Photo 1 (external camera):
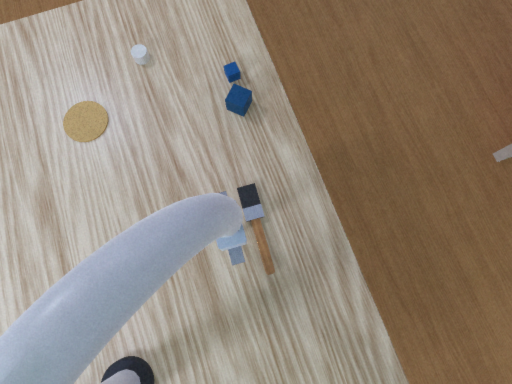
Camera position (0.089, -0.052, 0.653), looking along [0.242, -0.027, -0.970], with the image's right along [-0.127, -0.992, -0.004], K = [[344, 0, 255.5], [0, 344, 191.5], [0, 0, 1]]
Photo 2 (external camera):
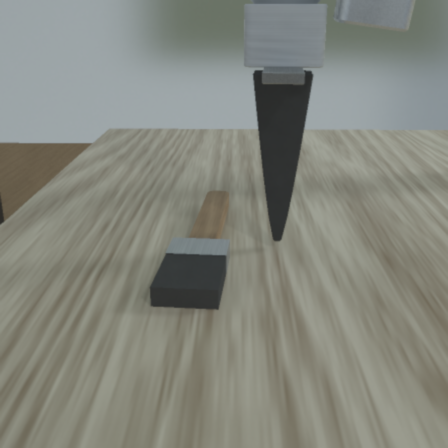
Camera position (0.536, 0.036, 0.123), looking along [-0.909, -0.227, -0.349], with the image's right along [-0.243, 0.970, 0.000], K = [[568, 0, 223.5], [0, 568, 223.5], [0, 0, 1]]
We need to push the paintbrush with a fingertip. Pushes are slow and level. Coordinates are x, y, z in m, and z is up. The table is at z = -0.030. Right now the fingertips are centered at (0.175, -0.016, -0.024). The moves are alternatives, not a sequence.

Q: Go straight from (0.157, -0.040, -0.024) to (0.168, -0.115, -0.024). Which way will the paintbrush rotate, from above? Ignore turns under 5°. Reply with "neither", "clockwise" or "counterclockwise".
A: counterclockwise

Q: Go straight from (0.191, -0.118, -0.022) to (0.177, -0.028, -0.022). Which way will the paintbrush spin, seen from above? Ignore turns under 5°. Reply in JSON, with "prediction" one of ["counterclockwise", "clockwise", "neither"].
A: {"prediction": "clockwise"}

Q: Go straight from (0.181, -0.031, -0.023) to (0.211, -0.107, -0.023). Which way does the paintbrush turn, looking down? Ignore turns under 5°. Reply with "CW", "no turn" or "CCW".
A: CCW

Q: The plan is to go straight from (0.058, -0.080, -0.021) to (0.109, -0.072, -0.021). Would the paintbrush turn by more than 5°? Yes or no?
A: No

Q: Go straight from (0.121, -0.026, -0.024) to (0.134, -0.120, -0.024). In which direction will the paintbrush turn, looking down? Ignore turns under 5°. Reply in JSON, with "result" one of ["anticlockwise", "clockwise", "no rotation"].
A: {"result": "anticlockwise"}

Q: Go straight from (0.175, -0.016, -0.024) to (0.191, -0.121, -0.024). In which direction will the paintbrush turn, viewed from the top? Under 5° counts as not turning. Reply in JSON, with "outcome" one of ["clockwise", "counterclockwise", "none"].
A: {"outcome": "counterclockwise"}

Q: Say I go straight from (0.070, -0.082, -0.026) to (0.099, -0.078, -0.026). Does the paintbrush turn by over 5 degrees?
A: No

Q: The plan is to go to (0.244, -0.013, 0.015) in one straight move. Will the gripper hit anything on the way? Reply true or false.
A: false

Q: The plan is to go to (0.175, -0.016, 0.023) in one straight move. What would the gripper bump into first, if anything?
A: Nothing

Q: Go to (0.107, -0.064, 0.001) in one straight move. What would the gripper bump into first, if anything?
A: Nothing

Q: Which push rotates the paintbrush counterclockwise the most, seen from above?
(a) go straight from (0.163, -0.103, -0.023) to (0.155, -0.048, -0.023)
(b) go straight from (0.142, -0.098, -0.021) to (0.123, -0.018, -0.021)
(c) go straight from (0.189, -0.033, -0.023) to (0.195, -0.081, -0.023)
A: (c)
